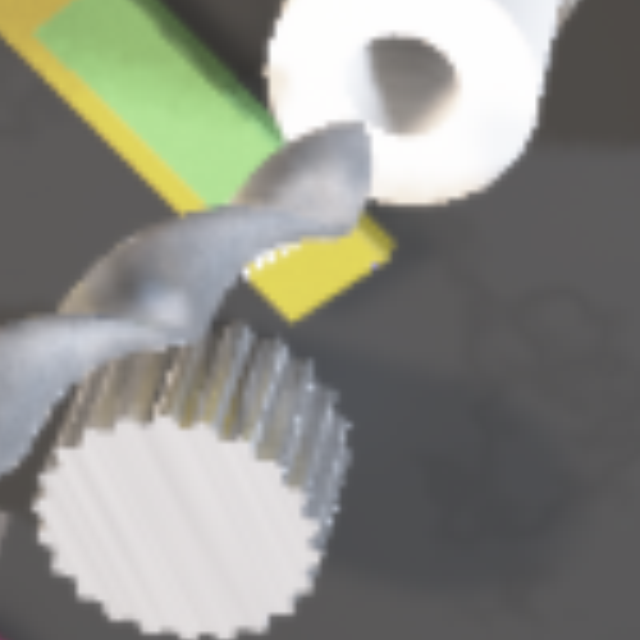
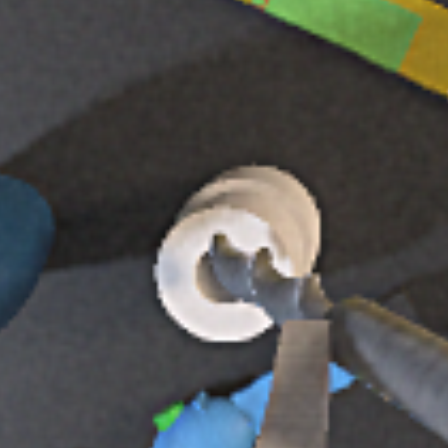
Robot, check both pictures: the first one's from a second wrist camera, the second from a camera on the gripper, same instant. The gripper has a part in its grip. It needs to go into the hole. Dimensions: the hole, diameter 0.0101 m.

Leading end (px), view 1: [351, 167]
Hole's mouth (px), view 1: [401, 87]
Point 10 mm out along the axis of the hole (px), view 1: [383, 147]
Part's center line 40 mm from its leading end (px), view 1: [75, 346]
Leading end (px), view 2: [226, 257]
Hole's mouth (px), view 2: [224, 275]
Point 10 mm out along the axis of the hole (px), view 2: [217, 285]
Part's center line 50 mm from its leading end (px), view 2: [325, 316]
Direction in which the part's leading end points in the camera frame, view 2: [-0.37, -0.23, 0.90]
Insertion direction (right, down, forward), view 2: [0.00, -0.23, 0.97]
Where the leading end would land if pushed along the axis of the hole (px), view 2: [231, 250]
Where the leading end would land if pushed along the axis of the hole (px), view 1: [366, 120]
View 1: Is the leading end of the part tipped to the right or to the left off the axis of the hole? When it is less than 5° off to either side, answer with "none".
Right
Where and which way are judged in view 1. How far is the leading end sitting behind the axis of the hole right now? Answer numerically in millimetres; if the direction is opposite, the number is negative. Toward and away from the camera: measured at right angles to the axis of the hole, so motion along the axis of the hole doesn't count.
4.2
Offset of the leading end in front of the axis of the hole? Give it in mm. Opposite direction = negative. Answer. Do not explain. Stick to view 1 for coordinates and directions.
-4.2
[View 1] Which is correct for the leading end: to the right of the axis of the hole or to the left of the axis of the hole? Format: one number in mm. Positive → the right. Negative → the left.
-2.0
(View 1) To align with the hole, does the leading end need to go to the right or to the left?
Right
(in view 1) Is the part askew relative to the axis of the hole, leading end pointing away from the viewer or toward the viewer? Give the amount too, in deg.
Away, 4°
